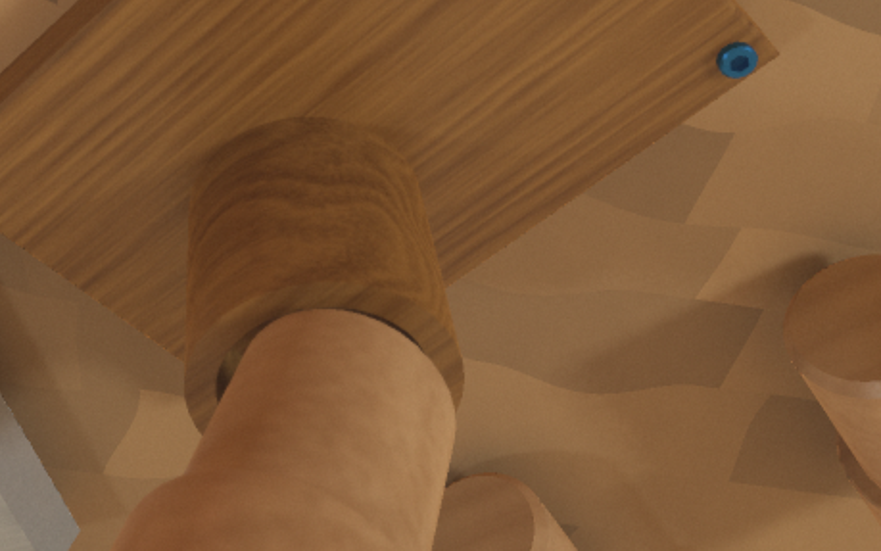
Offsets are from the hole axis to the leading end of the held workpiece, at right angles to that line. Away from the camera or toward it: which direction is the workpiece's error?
Toward the camera.
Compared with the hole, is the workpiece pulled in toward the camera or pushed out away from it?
Pulled in
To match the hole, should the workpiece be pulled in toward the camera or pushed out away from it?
Pushed out
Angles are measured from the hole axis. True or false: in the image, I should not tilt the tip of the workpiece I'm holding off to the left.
False
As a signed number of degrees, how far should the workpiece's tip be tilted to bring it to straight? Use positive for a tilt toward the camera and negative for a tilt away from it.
+12.3°
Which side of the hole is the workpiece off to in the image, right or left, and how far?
Right, 3 mm
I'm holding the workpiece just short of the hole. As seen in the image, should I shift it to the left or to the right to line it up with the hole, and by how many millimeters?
To the left, 3 mm
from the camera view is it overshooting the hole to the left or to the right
to the right
